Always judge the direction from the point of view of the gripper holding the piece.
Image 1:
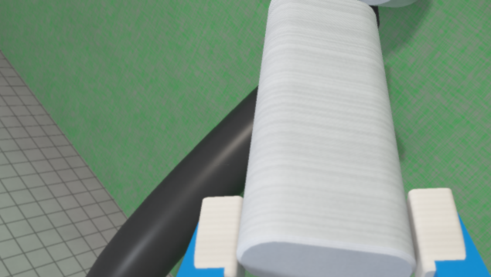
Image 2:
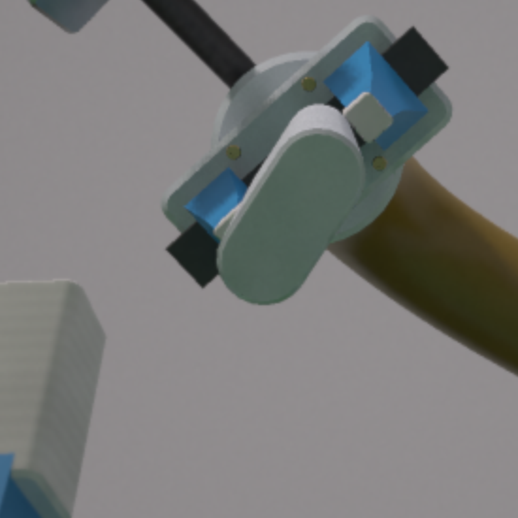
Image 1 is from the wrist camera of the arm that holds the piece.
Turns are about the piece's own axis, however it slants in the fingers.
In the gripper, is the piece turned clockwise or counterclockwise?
clockwise

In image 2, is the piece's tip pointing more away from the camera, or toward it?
toward
